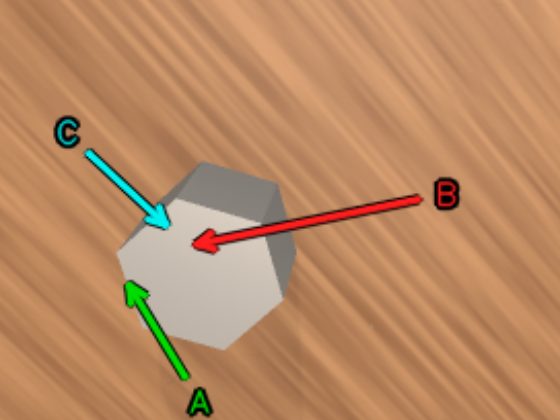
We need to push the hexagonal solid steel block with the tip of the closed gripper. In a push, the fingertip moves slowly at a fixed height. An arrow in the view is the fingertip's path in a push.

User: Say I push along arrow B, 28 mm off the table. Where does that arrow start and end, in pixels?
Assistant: From [418, 199] to [196, 244]

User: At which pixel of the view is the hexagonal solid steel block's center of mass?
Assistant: [213, 252]

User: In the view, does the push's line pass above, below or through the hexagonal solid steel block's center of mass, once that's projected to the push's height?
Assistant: Above it

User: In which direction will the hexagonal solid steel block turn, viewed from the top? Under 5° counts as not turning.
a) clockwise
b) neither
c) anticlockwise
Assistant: c
